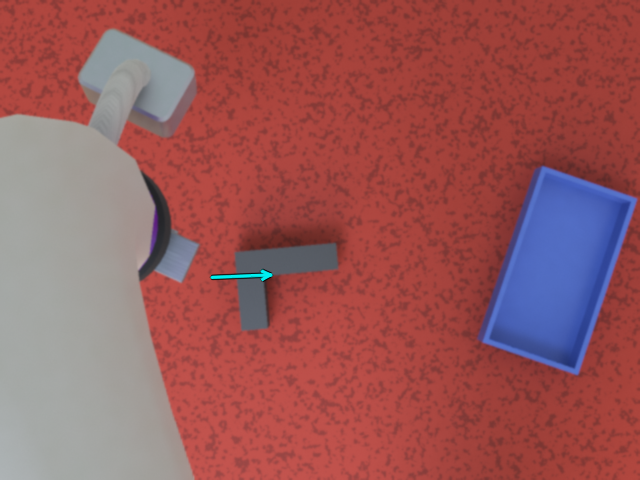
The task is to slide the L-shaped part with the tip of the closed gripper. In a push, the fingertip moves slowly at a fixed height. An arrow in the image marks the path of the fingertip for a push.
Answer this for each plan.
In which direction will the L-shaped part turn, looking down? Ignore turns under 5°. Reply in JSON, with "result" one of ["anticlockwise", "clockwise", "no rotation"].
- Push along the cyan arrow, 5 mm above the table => {"result": "no rotation"}
